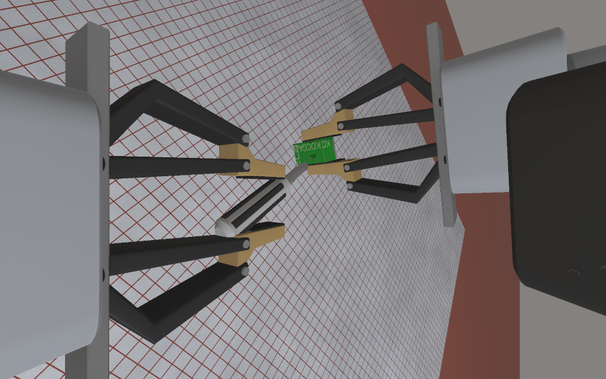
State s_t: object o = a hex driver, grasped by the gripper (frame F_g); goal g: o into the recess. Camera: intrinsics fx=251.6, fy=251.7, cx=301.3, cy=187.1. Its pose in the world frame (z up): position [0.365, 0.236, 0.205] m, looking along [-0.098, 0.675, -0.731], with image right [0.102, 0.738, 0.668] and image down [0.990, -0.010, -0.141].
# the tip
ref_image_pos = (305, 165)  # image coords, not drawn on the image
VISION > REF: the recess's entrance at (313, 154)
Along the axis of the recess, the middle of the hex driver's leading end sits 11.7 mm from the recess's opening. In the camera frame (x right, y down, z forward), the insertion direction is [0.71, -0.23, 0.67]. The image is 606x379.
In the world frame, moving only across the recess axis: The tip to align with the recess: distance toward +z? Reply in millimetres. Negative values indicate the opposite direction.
+1

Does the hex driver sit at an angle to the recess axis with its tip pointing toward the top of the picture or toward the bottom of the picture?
up

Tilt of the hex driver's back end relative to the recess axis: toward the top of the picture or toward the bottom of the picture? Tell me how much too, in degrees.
down, 16.1°

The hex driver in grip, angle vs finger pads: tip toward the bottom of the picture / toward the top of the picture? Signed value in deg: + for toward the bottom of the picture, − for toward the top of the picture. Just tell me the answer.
-28.4

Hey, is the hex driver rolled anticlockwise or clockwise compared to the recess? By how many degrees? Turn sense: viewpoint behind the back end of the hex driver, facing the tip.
Unclear from this view: somewhere between 7.0° anticlockwise and 46.0° anticlockwise. A closer look or another angle would help.

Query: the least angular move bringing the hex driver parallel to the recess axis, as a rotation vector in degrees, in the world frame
[7, 2, -17]

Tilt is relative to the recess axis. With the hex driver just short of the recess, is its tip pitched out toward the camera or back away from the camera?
Back away from the camera

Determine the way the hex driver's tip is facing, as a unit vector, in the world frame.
[-0.49, 0.86, -0.12]
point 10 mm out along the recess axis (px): (304, 156)
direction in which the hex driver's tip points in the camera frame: [0.51, -0.48, 0.72]
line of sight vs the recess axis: 43.6°
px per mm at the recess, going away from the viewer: 0.9
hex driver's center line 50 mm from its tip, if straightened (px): (254, 177)
